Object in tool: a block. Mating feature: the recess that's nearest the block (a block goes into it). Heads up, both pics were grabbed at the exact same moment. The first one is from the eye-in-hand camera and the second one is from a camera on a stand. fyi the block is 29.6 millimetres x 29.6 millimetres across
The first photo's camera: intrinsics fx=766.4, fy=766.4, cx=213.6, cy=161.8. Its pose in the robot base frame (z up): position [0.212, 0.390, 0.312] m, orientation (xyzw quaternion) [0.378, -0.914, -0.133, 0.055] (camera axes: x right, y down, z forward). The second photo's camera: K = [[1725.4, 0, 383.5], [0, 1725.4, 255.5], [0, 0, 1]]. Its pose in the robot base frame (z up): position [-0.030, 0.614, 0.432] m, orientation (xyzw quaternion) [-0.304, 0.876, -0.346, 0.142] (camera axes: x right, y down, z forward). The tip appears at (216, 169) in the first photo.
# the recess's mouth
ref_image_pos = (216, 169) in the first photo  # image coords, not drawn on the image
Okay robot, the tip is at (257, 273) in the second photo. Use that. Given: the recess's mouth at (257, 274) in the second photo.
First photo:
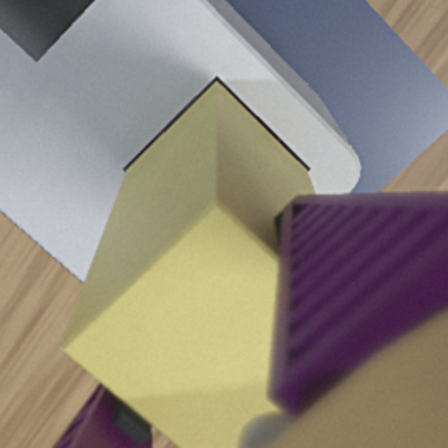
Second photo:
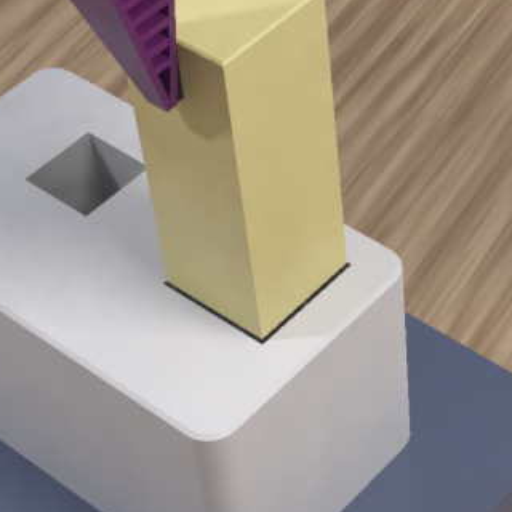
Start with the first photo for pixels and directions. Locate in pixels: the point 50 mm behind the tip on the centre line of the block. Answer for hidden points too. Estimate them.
(216, 256)

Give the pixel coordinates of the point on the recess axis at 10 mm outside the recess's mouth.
(216, 182)

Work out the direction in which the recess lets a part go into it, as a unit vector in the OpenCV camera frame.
[0.00, -0.29, 0.96]

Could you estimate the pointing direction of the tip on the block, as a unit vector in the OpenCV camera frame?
[0.00, -0.29, 0.96]

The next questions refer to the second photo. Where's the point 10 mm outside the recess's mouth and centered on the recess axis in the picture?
(253, 244)

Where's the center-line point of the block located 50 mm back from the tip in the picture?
(234, 111)

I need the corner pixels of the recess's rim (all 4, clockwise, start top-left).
(163, 283), (252, 208), (351, 264), (262, 345)

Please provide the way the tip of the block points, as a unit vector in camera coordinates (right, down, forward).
[0.04, 0.69, 0.72]

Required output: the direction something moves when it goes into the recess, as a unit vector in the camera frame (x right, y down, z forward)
[0.04, 0.69, 0.72]

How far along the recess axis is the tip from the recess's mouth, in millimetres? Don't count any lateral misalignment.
0 mm

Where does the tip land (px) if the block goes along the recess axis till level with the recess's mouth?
(257, 274)

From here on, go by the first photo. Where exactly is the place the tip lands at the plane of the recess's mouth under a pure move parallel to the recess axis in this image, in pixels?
(216, 169)

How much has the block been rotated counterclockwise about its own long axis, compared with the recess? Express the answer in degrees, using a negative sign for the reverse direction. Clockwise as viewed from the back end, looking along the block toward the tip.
0
